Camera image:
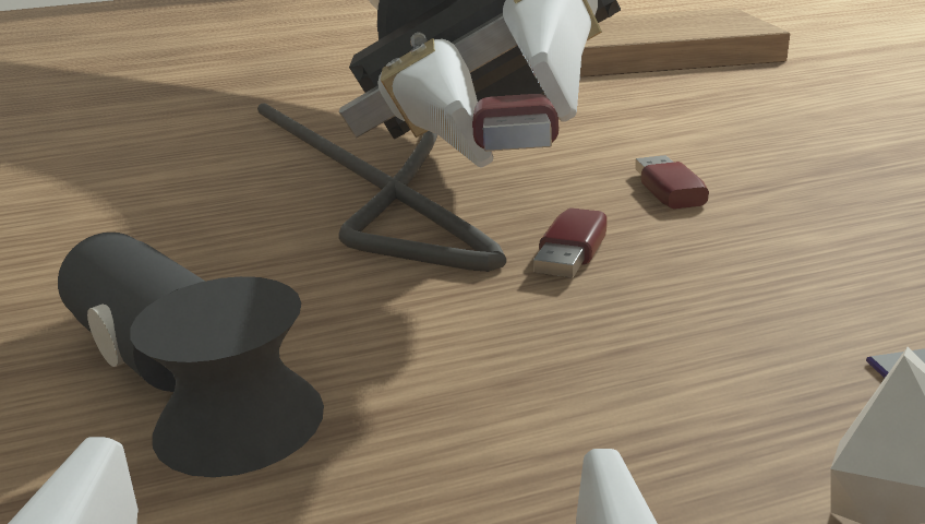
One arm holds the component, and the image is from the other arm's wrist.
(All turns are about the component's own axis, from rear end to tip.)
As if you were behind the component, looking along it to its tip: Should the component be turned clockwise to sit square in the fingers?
Yes
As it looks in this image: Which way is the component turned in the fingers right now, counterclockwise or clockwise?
Clockwise
